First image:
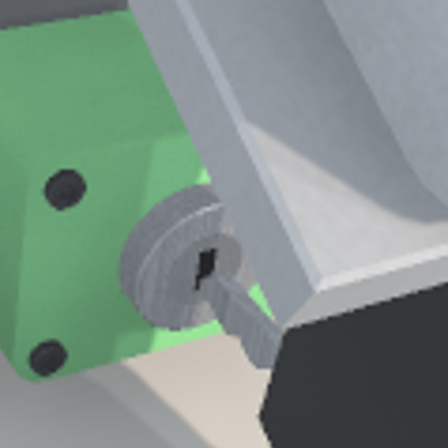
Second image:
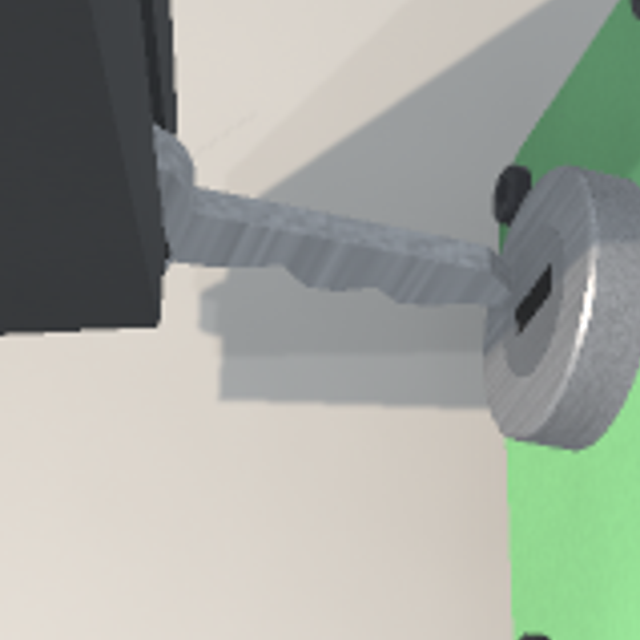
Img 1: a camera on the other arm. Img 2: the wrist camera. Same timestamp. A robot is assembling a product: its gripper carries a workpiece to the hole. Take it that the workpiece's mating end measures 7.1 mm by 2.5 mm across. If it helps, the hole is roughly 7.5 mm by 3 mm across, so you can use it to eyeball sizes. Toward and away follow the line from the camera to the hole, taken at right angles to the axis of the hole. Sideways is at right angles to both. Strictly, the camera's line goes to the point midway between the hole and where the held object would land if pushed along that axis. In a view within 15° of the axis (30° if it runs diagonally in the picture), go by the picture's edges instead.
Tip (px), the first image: (207, 281)
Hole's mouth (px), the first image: (205, 269)
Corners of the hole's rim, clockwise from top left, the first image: (200, 251), (217, 247), (210, 287), (193, 291)
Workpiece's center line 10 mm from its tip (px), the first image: (243, 322)
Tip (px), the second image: (506, 287)
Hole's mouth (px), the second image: (533, 301)
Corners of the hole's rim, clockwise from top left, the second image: (550, 262), (552, 292), (516, 338), (515, 309)
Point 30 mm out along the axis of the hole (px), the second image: (180, 227)
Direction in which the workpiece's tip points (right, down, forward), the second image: [0.90, 0.16, 0.41]
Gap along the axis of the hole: 2.4 mm
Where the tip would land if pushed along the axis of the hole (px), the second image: (531, 293)
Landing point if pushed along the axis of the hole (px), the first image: (199, 272)

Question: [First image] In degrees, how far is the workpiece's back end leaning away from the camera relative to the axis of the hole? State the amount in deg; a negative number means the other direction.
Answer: 1

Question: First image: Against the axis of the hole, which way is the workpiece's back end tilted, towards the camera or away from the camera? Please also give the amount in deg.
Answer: Away, 1 degree

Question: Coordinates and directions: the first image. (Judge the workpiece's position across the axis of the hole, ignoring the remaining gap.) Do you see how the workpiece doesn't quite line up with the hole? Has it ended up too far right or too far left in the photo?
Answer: It's ended up too far left.

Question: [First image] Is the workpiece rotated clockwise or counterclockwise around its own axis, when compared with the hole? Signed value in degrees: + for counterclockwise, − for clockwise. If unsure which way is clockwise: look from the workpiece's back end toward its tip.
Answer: 0
